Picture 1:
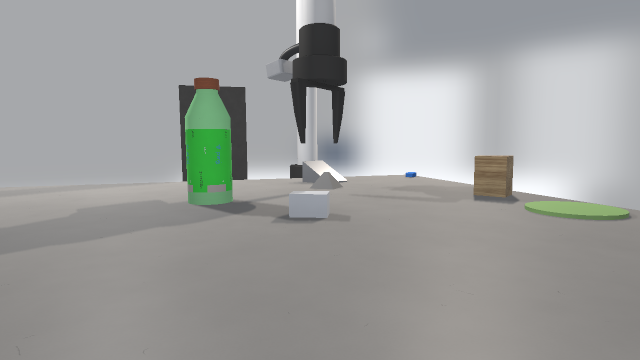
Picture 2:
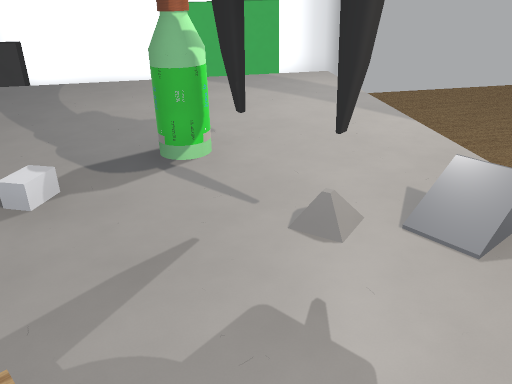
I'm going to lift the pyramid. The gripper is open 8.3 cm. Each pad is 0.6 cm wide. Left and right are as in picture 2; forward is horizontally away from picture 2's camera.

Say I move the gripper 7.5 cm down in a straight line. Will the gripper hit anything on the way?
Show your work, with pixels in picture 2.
Path of the gripper's tip: (286, 121) to (286, 216)
Height above the table: 7.3 cm to -0.1 cm
After 5.7 cm, a finger hits the pyramid at (334, 210).
Answer: Yes.
